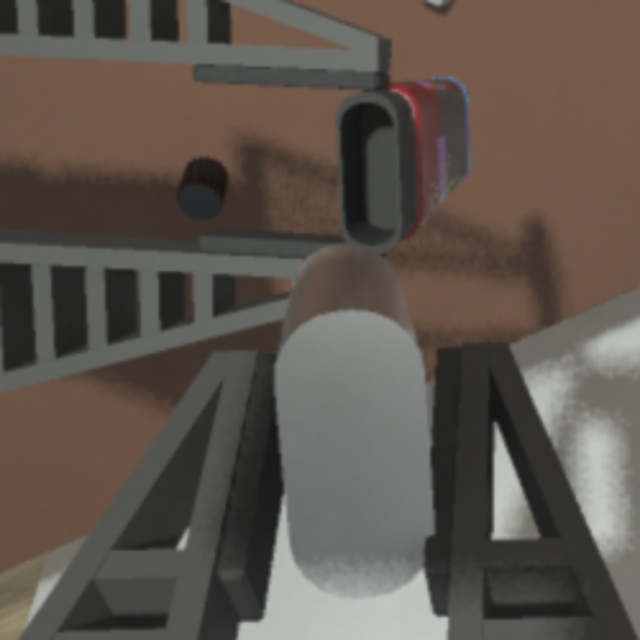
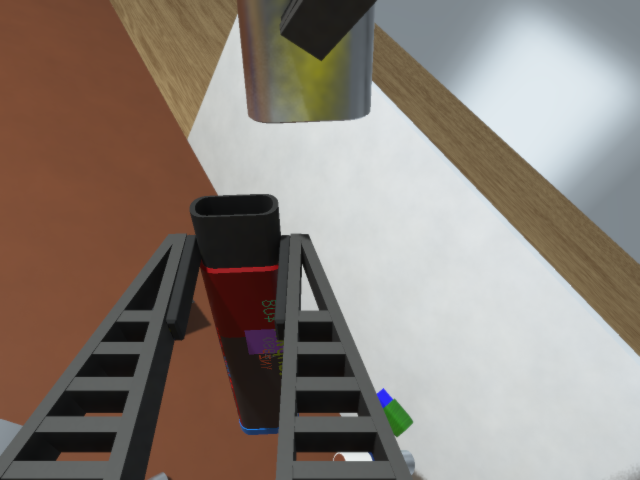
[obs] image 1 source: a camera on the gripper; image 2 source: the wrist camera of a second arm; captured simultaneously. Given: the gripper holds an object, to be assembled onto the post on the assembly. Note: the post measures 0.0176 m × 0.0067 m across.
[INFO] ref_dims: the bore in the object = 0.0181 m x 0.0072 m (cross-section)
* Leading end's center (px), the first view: [350, 353]
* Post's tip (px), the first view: [369, 174]
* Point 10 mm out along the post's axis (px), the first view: [354, 183]
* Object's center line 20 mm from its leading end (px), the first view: [353, 408]
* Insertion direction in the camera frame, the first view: [0.02, -0.23, 0.97]
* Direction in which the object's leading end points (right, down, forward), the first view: [-0.16, -0.23, 0.96]
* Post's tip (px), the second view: [234, 205]
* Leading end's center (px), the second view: [309, 112]
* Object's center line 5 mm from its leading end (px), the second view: [308, 83]
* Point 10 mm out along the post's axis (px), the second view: [227, 163]
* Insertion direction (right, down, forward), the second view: [0.00, 0.73, 0.69]
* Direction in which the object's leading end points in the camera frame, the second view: [0.01, 0.84, 0.55]
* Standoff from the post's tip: 19.5 mm
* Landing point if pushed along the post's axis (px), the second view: [311, 200]
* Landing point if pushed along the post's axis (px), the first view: [379, 313]

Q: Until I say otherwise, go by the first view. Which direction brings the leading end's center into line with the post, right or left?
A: Left

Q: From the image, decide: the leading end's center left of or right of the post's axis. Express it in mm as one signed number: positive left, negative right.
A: -0.7

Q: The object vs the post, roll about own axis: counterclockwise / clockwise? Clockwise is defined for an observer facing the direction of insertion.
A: Counterclockwise

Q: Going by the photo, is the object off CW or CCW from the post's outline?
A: It's off 2° CCW.

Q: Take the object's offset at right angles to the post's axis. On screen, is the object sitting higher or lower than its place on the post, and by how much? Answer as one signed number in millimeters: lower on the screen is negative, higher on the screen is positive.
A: -15.4 mm

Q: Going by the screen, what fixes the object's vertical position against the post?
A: Bring it higher

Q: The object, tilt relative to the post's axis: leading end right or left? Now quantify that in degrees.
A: 10° left

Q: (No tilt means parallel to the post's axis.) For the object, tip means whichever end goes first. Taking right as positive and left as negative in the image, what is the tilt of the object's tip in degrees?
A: -10°
